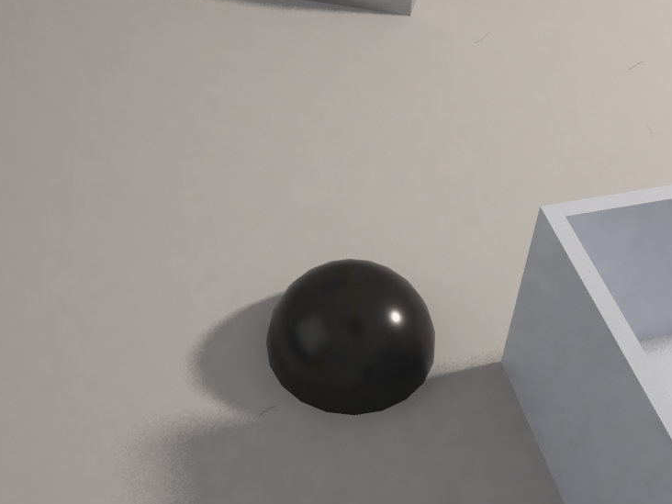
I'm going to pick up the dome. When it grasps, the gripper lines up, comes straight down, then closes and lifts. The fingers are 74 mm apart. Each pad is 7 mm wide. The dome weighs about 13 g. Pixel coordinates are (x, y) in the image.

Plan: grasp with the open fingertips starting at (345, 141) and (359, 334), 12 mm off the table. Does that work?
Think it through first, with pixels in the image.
Way in: a finger hits the dome at (353, 312).
Answer: No
